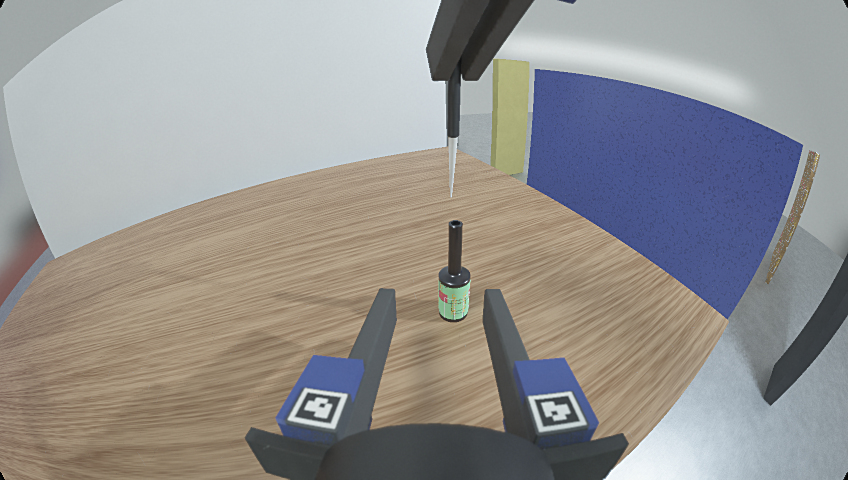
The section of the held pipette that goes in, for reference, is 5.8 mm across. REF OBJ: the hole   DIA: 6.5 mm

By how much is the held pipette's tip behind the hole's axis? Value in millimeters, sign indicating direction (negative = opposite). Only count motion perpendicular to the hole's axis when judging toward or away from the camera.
2.6
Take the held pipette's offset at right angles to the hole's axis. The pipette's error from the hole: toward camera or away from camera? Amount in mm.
Away from camera, 2.6 mm.
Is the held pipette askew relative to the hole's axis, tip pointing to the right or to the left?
left
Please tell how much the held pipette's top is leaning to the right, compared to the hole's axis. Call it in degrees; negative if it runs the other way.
2
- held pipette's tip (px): (450, 197)
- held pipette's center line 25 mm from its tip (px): (452, 160)
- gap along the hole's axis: 18.0 mm
